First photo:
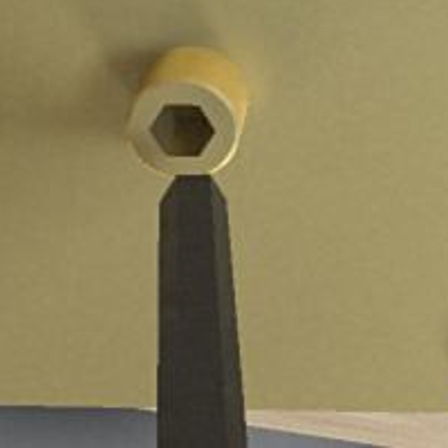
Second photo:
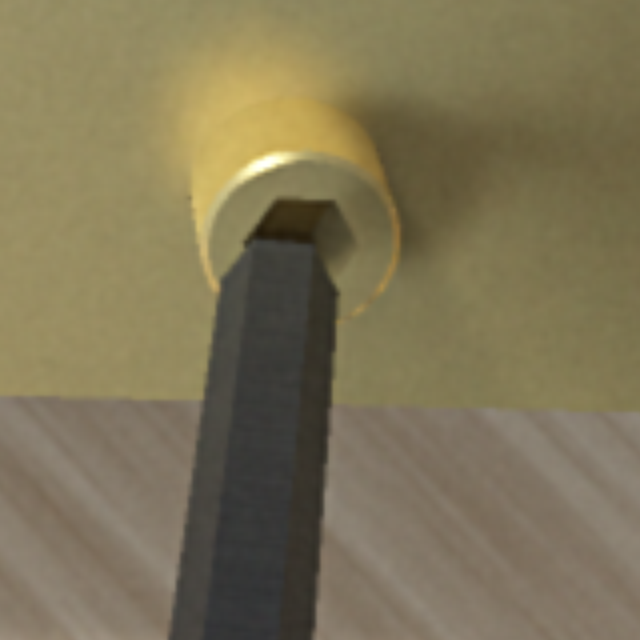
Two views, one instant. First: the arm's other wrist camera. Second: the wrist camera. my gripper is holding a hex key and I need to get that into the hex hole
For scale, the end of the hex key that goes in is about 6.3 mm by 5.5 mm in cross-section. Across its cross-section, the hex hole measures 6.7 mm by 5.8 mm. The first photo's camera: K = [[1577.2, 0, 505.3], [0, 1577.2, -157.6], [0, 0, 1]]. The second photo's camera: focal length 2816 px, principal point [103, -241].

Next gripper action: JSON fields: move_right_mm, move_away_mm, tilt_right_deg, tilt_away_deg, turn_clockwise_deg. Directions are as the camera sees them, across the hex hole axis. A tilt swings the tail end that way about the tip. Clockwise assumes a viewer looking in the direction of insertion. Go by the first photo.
{"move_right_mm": -2.9, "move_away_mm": -1.7, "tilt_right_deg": -7, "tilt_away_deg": 7, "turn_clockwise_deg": 0}
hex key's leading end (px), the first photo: [192, 199]
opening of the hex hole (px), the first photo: [182, 130]
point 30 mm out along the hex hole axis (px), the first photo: [127, 304]
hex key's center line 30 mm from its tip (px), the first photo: [199, 369]
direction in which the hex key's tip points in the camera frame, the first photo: [-0.21, -0.22, 0.95]
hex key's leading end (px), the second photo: [280, 282]
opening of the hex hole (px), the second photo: [301, 245]
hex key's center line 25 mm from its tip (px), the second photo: [247, 582]
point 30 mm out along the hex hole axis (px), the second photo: [374, 545]
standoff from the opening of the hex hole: 9.1 mm
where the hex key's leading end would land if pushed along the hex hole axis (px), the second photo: [263, 205]
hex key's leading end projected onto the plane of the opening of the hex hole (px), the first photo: [205, 153]
